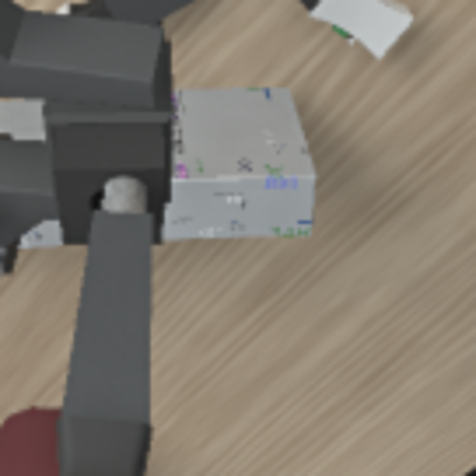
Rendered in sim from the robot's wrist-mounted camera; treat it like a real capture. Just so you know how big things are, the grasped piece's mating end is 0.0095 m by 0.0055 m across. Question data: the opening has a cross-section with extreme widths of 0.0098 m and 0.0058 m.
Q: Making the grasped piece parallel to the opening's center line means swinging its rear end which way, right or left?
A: Right
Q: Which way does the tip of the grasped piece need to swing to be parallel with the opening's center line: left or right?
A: Left
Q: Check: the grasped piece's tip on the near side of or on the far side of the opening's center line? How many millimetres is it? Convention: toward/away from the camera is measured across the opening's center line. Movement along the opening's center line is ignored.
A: Near side, 4.0 mm
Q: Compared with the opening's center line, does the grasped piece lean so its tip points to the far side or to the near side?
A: Near side
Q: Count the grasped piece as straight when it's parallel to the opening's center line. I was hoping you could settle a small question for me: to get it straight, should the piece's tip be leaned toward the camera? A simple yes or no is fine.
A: No
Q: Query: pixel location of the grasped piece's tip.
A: (125, 195)
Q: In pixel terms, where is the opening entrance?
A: (110, 208)
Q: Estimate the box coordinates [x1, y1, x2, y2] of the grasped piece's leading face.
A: [106, 176, 145, 212]
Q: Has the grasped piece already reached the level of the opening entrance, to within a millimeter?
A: Yes
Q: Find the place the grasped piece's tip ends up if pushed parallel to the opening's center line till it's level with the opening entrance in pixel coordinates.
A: (125, 192)
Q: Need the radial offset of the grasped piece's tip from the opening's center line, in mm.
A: 4.5 mm
